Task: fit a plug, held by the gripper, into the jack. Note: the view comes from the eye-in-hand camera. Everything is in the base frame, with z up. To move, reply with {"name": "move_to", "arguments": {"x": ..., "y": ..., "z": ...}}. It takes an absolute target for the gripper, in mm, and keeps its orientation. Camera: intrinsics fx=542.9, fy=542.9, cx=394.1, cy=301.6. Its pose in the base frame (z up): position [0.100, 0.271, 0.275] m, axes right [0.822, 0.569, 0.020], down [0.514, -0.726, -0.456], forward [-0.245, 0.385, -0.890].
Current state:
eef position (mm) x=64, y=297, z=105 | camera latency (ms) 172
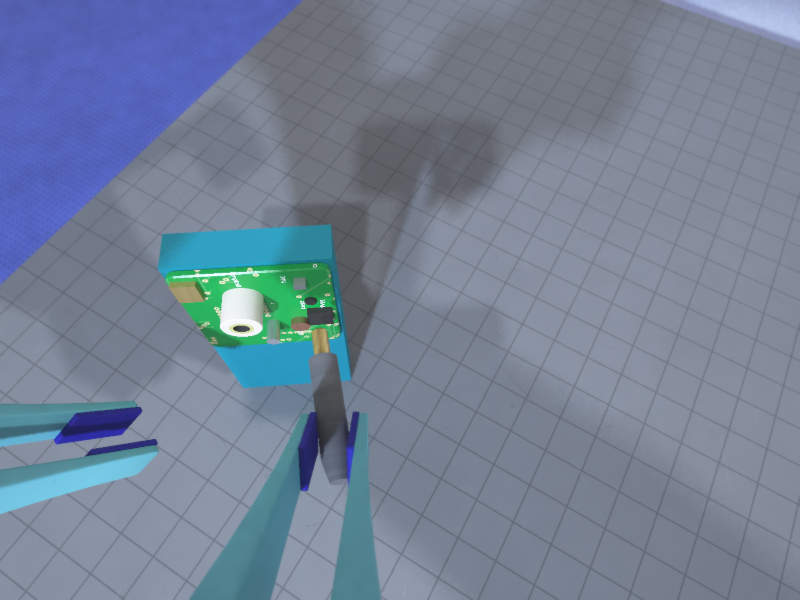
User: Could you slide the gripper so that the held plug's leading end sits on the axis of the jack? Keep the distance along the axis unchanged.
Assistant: {"name": "move_to", "arguments": {"x": 44, "y": 280, "z": 104}}
